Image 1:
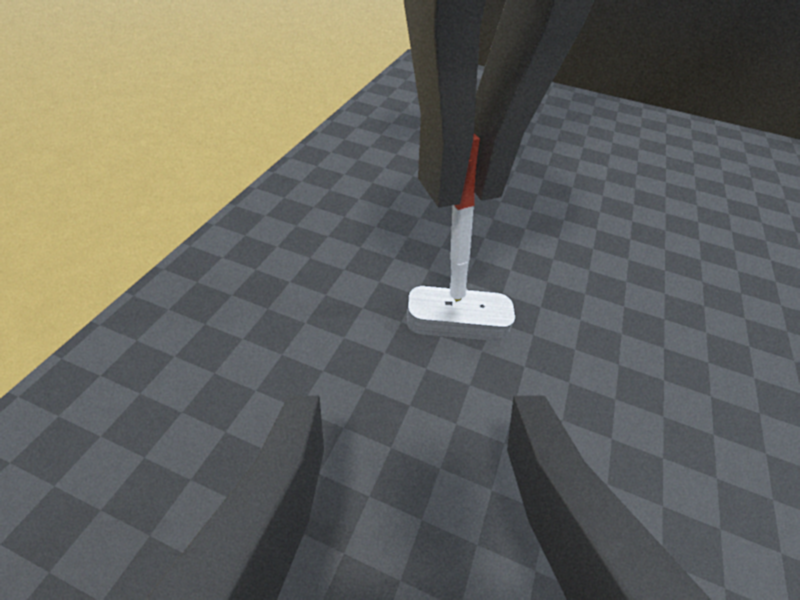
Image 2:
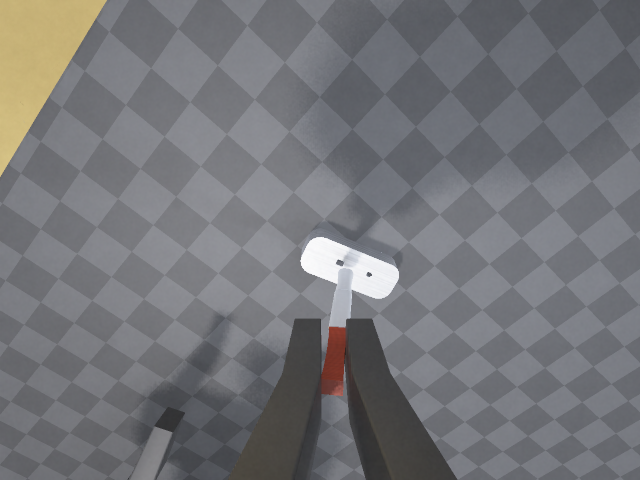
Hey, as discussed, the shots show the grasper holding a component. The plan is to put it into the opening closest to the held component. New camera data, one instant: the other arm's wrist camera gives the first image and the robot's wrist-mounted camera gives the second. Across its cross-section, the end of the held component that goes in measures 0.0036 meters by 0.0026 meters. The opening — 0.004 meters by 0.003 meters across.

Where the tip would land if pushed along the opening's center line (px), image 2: (345, 267)
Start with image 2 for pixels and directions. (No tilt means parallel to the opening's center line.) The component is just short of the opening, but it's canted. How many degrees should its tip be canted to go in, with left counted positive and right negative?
+6°
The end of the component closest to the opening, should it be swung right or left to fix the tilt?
It should be swung left.
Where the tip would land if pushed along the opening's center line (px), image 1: (456, 305)
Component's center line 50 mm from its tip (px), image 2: (339, 324)
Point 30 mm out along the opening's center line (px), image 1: (459, 258)
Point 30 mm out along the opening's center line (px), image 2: (343, 293)
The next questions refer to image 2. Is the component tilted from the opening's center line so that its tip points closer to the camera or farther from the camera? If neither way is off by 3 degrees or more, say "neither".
Farther
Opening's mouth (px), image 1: (448, 303)
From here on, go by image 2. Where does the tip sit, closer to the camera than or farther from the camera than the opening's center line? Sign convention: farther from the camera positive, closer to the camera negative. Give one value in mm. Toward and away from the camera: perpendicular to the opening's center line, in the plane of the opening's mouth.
2.8
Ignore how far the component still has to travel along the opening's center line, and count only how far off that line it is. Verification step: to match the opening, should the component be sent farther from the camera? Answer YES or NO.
NO
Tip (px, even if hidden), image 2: (346, 270)
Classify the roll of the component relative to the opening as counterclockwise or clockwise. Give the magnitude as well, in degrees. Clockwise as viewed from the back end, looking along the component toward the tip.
Hard to tell from this view: probably between 14 degrees counterclockwise and 53 degrees counterclockwise. A closer look or another angle would help.
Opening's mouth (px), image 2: (340, 263)
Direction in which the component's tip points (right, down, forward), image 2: [0.11, -0.35, 0.93]
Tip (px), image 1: (457, 300)
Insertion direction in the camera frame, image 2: [0.00, -0.40, 0.92]
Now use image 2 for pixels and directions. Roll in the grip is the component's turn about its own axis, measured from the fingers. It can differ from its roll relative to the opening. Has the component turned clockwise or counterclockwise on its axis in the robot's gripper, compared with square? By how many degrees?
Unclear from this view: probably between 21 degrees clockwise and 17 degrees counterclockwise. I'd look again from closer, or from another side.
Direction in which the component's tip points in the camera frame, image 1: [0.05, 0.69, 0.72]
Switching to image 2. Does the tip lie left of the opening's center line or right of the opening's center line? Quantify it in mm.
Right, 2.7 mm
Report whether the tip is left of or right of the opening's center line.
Right
